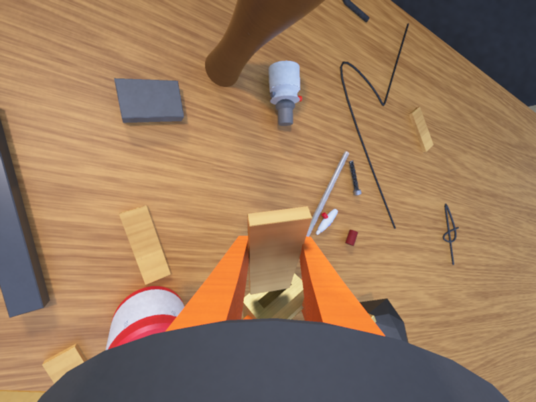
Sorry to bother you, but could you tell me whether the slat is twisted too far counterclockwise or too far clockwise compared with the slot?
Clockwise

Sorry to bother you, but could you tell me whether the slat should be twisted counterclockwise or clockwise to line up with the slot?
Counterclockwise

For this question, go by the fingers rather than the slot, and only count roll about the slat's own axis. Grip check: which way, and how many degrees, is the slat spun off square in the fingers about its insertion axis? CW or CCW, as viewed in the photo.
CCW 12.3°

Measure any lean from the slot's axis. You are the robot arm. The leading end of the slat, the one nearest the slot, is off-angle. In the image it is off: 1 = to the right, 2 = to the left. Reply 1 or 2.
2

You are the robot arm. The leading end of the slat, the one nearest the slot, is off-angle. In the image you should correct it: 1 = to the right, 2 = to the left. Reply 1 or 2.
1

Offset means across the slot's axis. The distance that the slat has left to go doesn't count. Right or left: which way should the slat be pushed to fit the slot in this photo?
It should be pushed to the right.

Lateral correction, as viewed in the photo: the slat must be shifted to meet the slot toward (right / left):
Right

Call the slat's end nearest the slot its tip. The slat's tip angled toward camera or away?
away

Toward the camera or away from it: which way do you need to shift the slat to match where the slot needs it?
Away
